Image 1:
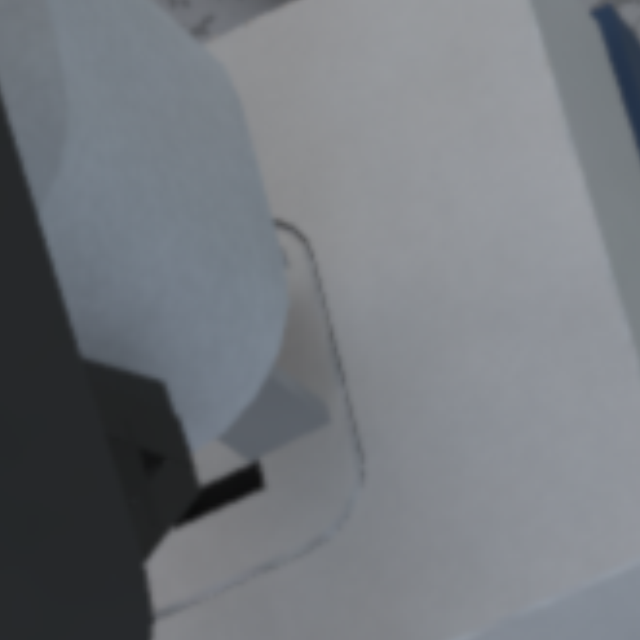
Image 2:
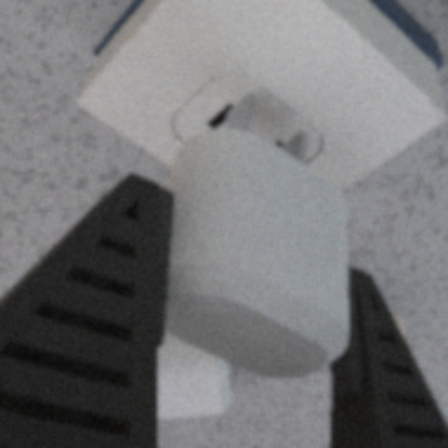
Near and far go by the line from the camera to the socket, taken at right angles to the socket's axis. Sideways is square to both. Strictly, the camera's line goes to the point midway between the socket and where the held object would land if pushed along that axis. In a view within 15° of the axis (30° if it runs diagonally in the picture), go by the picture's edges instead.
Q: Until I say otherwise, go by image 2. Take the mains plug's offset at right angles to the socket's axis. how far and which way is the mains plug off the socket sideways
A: 3.7 mm right
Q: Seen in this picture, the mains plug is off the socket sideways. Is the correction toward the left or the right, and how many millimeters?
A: Toward the left, 3.7 mm
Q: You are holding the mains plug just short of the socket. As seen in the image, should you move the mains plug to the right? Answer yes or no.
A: No
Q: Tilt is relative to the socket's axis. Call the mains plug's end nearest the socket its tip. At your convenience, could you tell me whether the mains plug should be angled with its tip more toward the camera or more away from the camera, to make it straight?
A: Away
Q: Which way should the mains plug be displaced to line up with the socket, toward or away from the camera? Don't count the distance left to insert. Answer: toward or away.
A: away
